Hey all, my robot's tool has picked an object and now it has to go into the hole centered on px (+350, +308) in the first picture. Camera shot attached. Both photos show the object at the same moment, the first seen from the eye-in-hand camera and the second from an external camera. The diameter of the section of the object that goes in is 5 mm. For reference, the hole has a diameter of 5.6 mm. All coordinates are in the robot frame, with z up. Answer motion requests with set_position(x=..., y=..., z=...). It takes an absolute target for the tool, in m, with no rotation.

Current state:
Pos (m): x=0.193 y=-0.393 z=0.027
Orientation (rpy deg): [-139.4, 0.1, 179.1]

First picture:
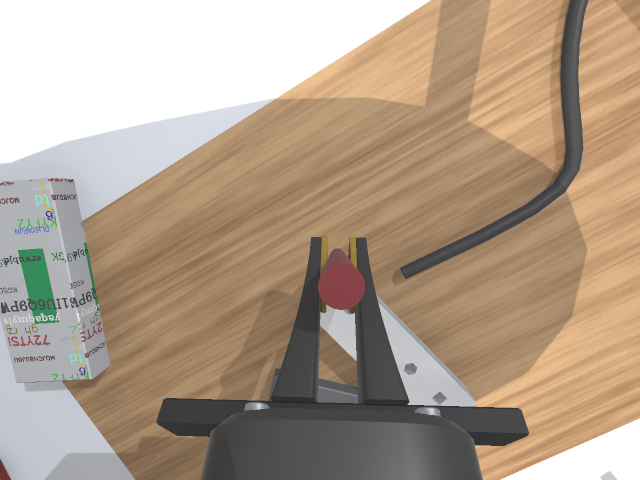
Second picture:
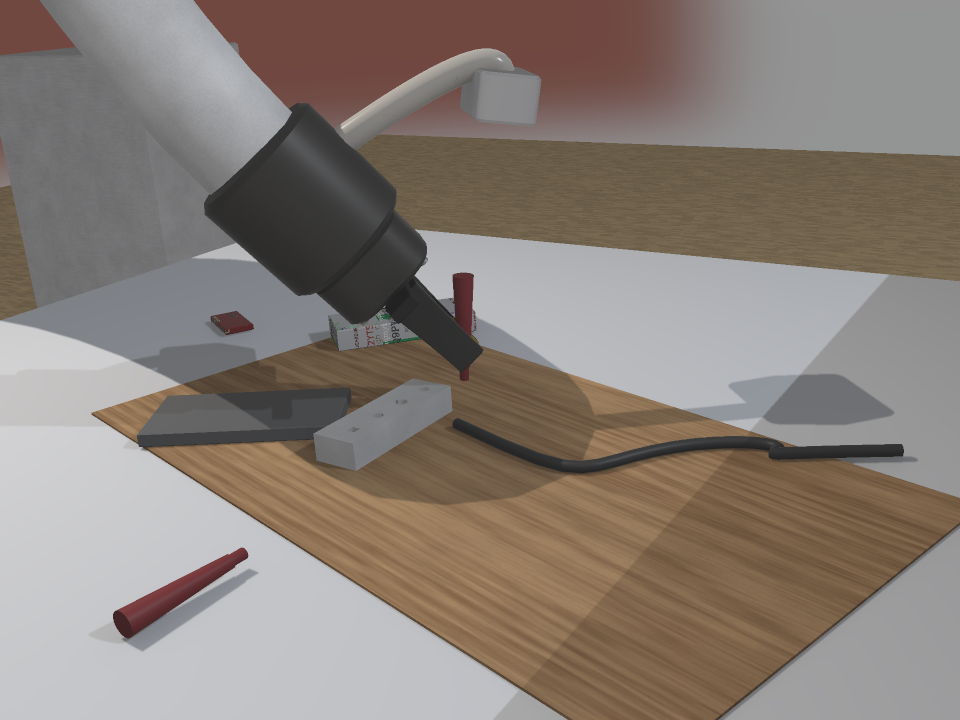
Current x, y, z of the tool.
x=0.193 y=-0.393 z=0.027
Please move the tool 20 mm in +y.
set_position(x=0.193, y=-0.373, z=0.027)
